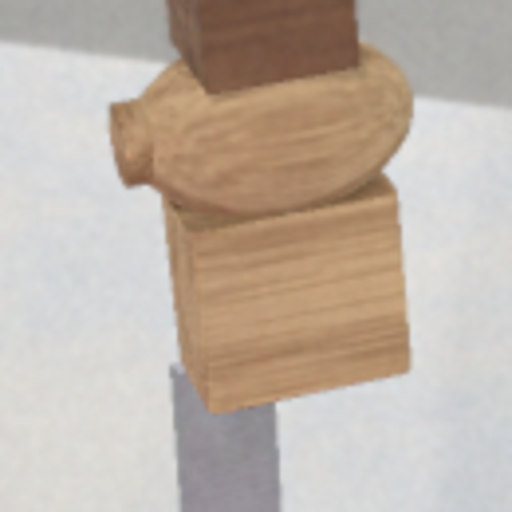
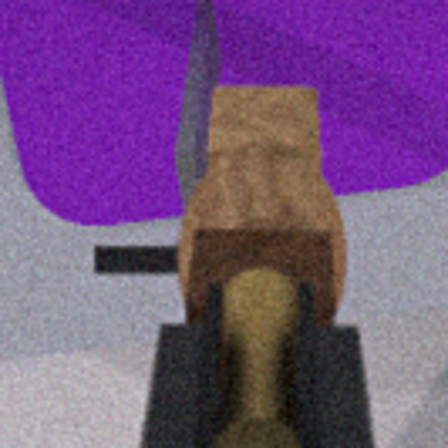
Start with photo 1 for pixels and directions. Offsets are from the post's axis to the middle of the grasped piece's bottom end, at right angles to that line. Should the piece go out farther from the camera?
Yes

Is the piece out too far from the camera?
No

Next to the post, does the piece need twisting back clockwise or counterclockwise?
counterclockwise

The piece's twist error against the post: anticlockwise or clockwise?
The twist error is clockwise.

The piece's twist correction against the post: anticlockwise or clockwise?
The twist correction is anticlockwise.

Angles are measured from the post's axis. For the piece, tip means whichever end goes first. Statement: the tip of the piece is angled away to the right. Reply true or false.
true

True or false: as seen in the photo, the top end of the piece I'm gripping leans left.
True

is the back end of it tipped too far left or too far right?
left

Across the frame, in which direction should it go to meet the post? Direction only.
left

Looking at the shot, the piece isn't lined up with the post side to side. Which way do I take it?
Left
